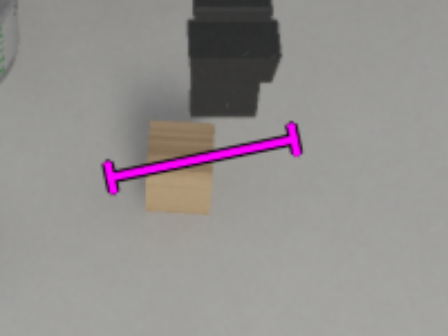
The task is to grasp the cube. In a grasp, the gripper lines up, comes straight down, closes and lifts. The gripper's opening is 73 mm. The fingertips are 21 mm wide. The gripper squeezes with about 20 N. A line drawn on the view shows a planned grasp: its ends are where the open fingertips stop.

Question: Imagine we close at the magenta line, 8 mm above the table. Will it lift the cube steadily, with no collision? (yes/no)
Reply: yes
